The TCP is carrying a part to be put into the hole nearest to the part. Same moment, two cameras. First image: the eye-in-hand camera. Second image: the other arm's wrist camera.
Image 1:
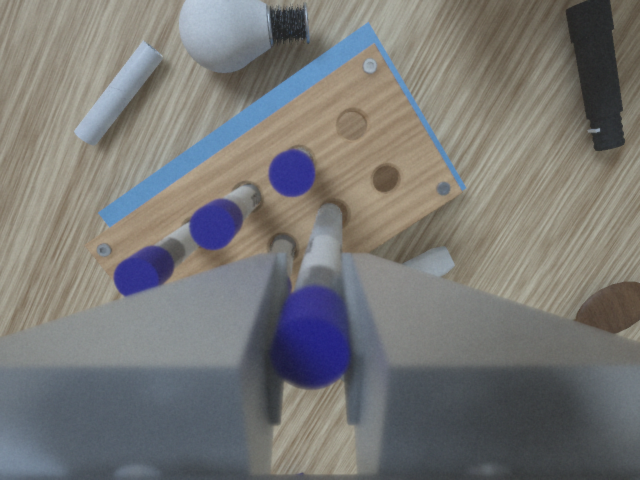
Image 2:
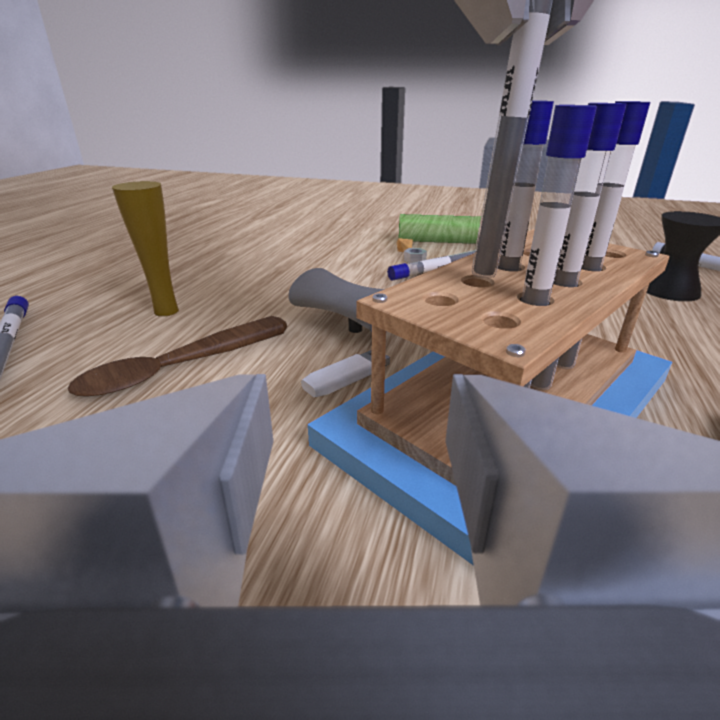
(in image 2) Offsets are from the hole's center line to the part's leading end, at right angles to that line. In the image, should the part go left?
Yes
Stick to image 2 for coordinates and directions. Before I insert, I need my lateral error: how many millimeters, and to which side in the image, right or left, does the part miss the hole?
1.8 mm, right
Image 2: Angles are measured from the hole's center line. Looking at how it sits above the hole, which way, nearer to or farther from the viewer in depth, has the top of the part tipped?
Away from the viewer
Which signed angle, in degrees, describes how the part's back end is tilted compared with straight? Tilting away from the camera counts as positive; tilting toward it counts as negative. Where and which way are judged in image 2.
+3°
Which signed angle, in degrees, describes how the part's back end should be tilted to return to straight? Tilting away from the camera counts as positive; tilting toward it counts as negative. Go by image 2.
-3°
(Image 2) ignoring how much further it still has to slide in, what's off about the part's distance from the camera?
it's too far
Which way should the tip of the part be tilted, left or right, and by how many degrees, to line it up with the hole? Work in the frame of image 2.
Right, 3 degrees
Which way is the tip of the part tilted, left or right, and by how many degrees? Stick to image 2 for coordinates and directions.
Left, 3 degrees
